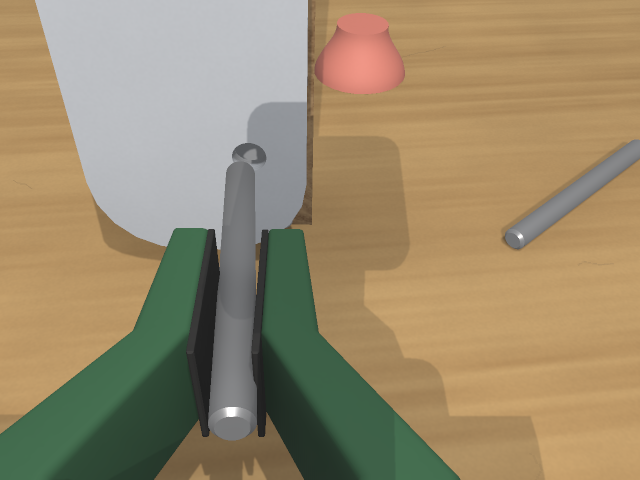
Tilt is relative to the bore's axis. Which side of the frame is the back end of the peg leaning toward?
Right

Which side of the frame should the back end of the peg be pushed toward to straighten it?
Left

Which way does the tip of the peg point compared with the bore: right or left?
Left

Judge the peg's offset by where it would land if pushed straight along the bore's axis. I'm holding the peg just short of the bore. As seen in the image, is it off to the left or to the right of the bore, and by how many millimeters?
To the left, 1 mm

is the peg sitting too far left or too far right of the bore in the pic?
too far left

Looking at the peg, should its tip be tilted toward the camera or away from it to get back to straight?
toward
